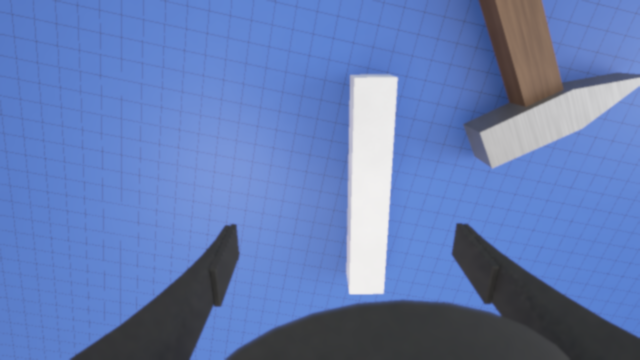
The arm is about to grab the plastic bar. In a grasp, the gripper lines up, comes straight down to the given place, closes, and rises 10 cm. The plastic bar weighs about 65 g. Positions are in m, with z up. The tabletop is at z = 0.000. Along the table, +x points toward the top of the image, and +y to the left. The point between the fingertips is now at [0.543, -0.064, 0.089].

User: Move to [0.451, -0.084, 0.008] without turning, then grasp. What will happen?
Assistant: The fingers miss it, and close on air.

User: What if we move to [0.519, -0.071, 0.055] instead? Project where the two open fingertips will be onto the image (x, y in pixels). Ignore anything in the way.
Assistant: [269, 248] and [436, 247]

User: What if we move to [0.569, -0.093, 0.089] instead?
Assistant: [310, 179] and [539, 178]

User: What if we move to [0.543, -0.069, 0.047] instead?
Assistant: [264, 198] and [432, 197]

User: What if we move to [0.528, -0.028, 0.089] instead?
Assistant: [154, 272] and [362, 270]
